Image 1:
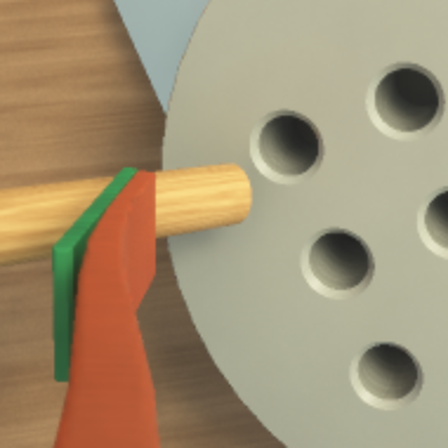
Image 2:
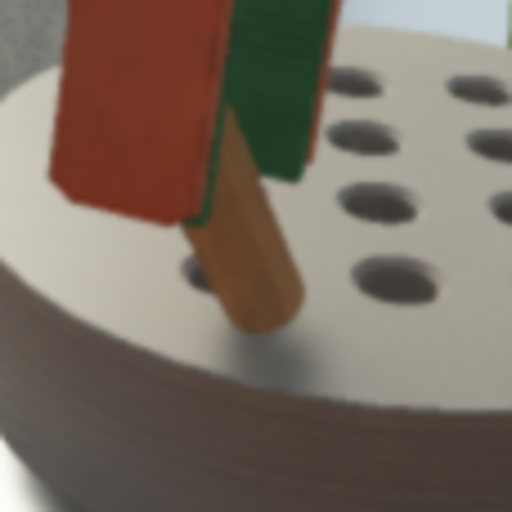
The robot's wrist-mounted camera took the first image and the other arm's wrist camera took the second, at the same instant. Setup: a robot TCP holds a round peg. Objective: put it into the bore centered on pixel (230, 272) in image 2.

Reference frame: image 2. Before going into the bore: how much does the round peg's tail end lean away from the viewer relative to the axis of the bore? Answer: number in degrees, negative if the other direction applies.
-30
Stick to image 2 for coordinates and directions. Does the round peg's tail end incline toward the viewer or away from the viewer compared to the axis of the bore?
Toward
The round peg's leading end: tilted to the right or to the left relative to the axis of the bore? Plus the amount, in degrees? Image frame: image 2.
Right, 16°
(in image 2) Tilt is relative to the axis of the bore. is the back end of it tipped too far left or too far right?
left
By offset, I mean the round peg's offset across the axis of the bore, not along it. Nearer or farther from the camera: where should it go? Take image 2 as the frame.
farther
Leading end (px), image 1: x=232, y=193
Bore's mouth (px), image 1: x=286, y=147
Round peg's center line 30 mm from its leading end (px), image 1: x=69, y=217
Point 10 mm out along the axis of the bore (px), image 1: x=269, y=162
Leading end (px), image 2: x=263, y=297
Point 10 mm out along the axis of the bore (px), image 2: x=235, y=206
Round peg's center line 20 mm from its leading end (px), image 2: x=224, y=212
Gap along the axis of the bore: 3.1 mm
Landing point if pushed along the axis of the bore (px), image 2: x=261, y=317
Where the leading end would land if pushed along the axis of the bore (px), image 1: x=238, y=188
